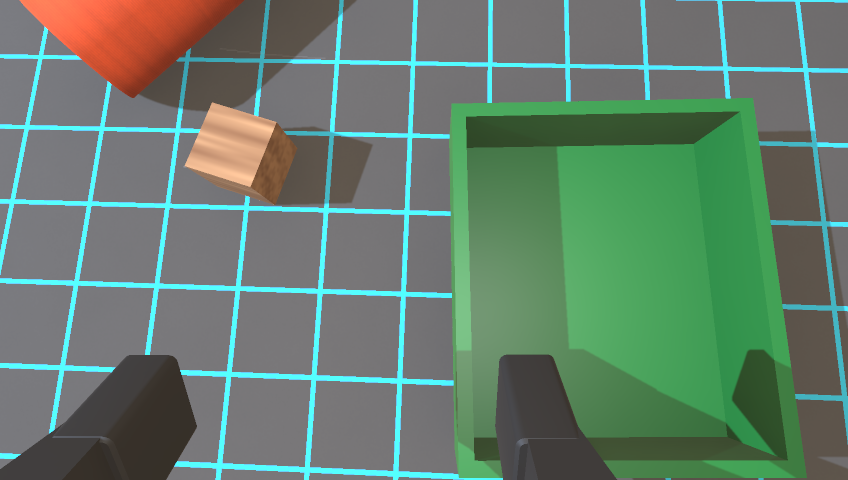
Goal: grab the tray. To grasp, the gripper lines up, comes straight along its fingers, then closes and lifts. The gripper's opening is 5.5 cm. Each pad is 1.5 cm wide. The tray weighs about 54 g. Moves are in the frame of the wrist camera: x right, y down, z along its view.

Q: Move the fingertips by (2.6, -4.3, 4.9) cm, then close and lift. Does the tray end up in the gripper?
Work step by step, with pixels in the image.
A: Open fingertips: (366, 185) and (560, 183)
Their height above the table: 2.5 cm
Way in: clear.
The fingers overlap it by 0.7 cm from their tips.
Width at the pads: 0.3 cm
Once gripped, the pads press on it head-on.
Weight: about 54 g
Center of mass: (592, 281)
The pads can hold that.
Answer: Yes.

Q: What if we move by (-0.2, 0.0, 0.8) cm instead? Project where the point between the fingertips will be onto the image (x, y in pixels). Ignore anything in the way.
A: (337, 378)

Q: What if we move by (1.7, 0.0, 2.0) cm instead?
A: (435, 362)
